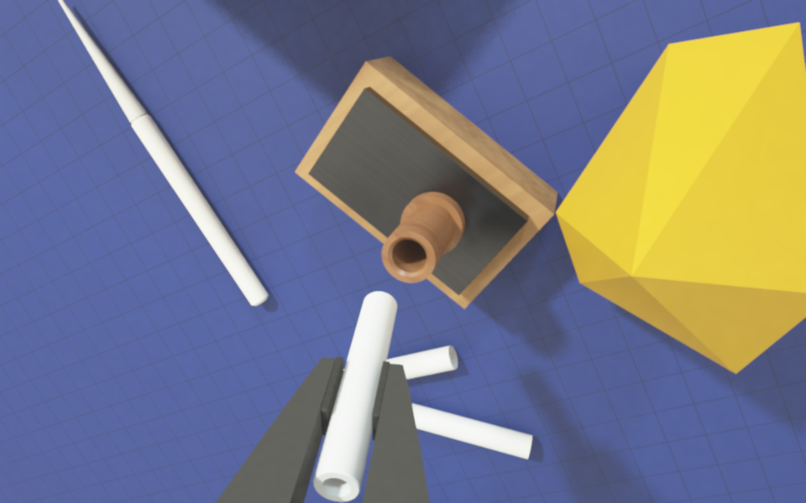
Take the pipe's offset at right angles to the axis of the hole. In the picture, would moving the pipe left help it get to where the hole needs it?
No

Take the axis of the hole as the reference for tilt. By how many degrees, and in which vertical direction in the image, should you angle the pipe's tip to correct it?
10.2° down

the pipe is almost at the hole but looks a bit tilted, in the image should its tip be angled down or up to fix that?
its tip should be angled down.

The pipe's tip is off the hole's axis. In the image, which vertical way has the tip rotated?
Up

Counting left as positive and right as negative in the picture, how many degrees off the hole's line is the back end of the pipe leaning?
-9.3°

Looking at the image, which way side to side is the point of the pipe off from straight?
Left

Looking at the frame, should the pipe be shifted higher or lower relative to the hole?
Higher

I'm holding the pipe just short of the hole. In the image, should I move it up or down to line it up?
up

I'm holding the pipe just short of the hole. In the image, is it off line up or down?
down
